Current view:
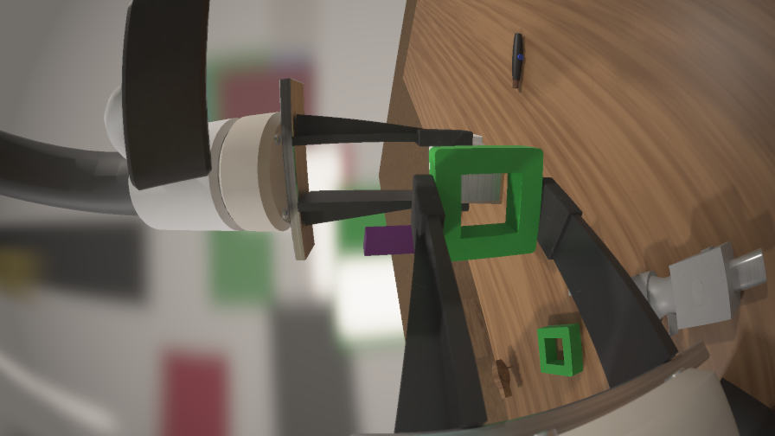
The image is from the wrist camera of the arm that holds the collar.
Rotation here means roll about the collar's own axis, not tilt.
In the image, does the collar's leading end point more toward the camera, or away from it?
away
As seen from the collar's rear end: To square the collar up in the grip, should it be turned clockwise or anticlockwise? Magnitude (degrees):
clockwise, 3°
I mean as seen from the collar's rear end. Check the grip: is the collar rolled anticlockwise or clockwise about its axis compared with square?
anticlockwise
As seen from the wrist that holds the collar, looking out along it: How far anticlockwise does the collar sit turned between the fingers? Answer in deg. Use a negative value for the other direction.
3
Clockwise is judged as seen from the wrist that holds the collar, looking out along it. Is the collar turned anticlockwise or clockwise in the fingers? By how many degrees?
anticlockwise, 3°
